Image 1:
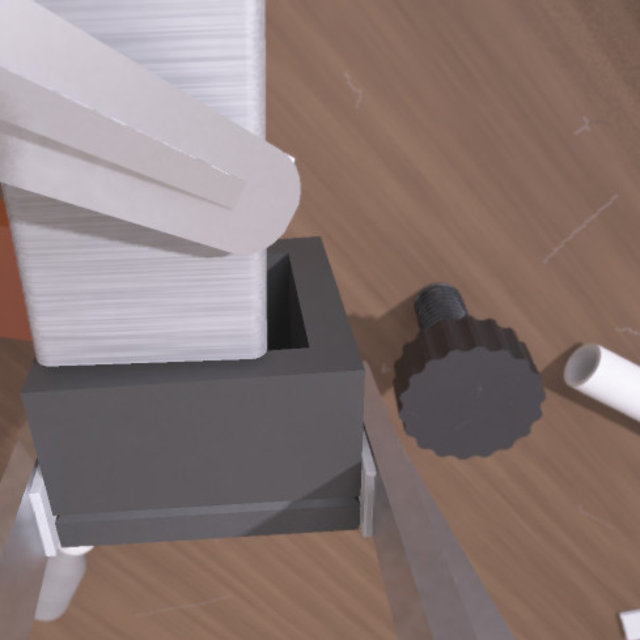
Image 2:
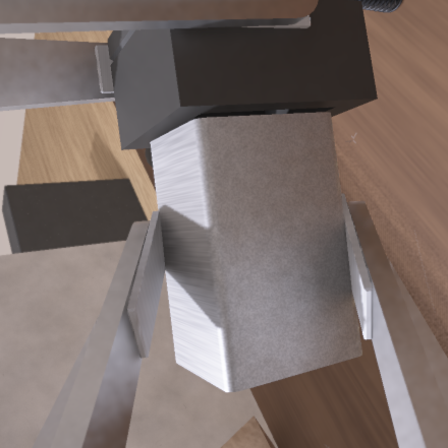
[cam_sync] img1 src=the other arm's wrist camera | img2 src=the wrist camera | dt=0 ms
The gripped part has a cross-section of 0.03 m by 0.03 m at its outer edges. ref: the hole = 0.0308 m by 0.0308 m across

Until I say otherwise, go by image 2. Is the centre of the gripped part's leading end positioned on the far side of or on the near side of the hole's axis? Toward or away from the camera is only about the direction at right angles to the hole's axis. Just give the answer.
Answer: Near side
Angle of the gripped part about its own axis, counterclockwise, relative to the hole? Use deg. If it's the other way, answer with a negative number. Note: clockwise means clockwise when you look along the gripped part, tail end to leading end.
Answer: 0
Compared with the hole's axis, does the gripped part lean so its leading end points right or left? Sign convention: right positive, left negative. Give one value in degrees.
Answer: 1
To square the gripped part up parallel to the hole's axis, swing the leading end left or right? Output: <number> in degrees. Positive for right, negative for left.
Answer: -1
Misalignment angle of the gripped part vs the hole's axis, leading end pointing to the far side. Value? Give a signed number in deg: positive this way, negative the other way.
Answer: -2
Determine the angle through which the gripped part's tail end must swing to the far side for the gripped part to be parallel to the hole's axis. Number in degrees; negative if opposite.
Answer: -2
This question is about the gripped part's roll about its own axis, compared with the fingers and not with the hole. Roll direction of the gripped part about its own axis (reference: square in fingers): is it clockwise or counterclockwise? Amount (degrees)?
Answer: 29° clockwise
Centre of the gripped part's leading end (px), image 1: (157, 307)
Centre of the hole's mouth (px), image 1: (194, 301)
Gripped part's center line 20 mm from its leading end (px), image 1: (145, 172)
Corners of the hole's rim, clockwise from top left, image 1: (105, 266), (288, 252), (309, 347), (76, 363)
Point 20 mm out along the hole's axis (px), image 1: (181, 171)
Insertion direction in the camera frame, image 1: [0.07, 0.85, 0.52]
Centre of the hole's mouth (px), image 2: (240, 126)
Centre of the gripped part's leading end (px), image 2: (236, 128)
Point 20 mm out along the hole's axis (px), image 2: (252, 215)
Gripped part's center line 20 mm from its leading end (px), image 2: (248, 221)
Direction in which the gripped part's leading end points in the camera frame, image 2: [-0.12, -0.99, 0.05]
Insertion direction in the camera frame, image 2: [-0.14, -0.99, 0.08]
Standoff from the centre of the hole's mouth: 1.4 mm
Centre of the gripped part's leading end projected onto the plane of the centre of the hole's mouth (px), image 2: (235, 122)
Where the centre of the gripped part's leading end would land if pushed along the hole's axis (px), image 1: (158, 315)
